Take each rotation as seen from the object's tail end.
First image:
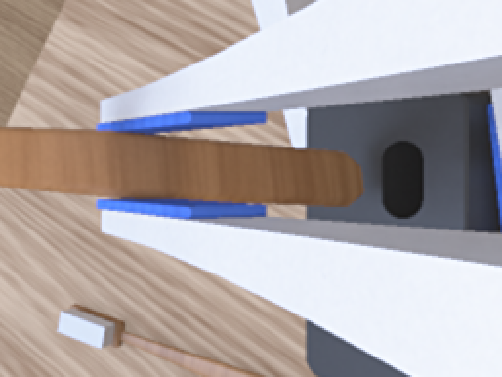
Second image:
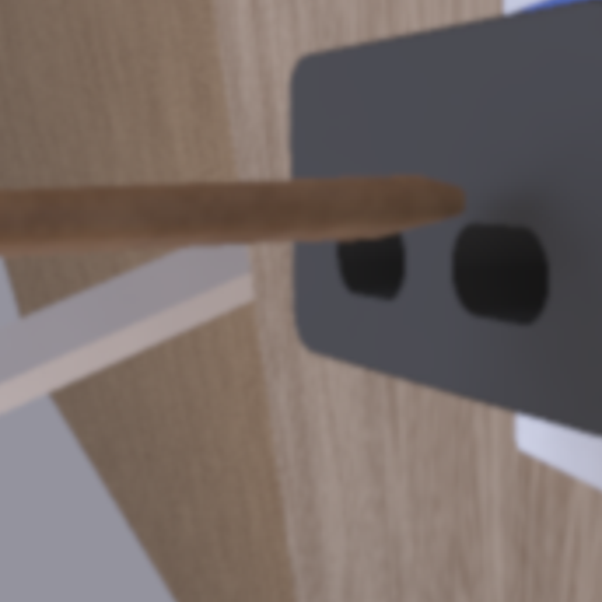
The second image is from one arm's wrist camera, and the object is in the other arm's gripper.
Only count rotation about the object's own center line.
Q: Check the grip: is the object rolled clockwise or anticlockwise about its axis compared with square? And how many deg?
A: Anticlockwise, 10°
